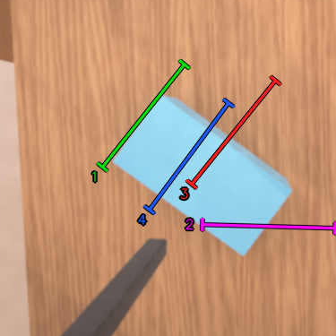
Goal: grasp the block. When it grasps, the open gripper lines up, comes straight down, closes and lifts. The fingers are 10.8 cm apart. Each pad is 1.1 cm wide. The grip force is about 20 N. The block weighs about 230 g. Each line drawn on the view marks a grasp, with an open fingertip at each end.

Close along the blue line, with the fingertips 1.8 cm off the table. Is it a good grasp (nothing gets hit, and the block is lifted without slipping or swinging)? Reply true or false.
true
